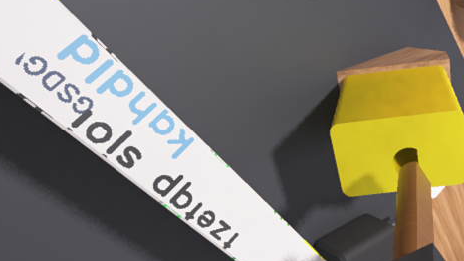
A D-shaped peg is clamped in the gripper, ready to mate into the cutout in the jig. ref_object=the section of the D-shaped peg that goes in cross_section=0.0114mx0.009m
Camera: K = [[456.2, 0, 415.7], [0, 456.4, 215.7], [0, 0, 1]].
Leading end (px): (415, 177)
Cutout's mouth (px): (409, 162)
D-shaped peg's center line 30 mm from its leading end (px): (415, 230)
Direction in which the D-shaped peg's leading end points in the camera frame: [0.00, -0.56, 0.83]
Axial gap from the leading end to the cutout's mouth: 16 mm
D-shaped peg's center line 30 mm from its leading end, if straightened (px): (421, 228)
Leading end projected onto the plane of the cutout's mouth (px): (412, 156)
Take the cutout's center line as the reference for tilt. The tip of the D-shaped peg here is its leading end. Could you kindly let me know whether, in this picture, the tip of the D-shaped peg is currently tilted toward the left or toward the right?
The tip is tilted toward the right.
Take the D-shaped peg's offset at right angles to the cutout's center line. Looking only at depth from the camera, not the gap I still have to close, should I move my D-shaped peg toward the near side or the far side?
Toward the far side.
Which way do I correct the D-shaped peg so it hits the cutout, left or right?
left
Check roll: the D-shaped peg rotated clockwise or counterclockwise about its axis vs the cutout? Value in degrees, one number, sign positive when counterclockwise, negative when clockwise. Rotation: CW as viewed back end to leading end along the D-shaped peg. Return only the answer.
25
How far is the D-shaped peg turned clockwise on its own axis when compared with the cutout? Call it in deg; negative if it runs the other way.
-25
